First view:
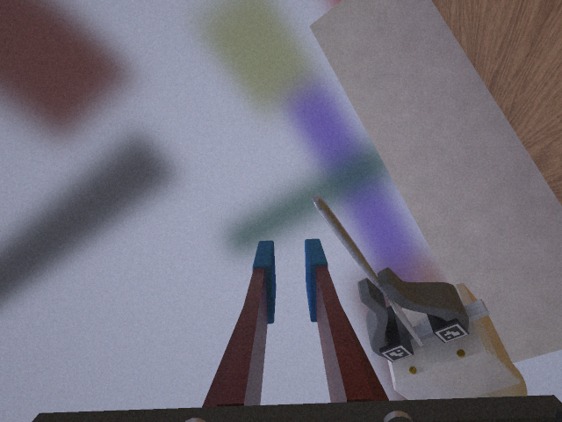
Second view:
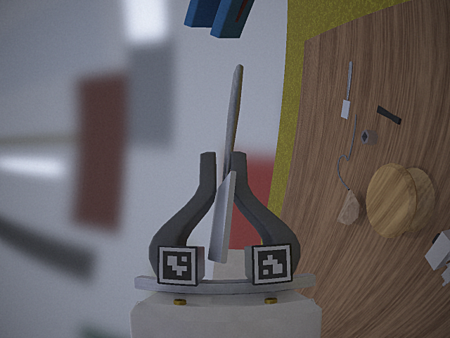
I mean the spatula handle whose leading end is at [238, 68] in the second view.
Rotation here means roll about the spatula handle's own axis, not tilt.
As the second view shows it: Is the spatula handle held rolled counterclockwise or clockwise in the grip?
clockwise
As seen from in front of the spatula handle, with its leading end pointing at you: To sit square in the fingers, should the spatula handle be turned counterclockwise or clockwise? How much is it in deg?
clockwise, 14°
